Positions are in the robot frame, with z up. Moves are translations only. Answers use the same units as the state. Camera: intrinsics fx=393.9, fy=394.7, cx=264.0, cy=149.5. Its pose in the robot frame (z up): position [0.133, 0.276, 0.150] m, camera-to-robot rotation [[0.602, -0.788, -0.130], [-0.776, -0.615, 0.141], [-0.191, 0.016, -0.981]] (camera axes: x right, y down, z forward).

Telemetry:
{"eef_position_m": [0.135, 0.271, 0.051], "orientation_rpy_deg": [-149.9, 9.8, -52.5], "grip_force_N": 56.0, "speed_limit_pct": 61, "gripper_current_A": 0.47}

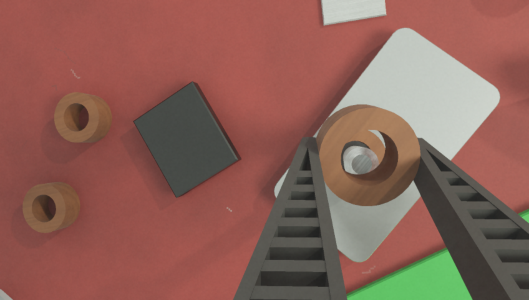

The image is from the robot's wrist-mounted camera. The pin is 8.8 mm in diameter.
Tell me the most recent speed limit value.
61%

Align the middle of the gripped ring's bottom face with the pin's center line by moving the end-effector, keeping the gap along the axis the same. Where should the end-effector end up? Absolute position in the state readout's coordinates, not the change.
[0.132, 0.268, 0.051]
